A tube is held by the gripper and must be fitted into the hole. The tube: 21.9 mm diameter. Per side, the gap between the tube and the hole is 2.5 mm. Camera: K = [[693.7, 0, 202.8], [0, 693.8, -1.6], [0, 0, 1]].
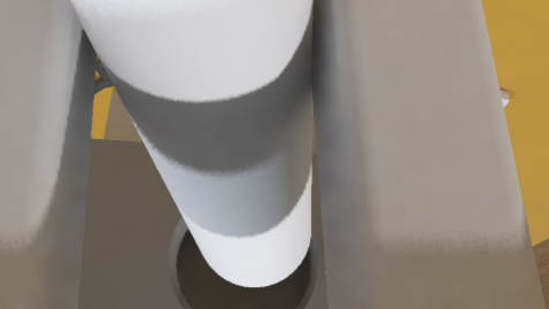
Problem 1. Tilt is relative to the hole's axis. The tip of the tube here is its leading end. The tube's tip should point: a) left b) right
a
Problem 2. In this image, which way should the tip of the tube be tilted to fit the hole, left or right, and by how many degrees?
Left, 3 degrees
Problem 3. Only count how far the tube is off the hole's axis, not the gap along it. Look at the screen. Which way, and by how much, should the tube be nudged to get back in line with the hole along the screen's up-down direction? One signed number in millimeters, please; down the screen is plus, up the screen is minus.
+4.1 mm
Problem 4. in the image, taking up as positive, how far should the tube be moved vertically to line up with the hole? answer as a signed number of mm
-4.1 mm
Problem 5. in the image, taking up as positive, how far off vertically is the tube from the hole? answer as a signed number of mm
+4.1 mm
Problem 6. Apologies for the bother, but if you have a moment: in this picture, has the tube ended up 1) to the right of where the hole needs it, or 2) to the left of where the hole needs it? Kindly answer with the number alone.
1
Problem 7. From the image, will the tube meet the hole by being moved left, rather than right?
Yes
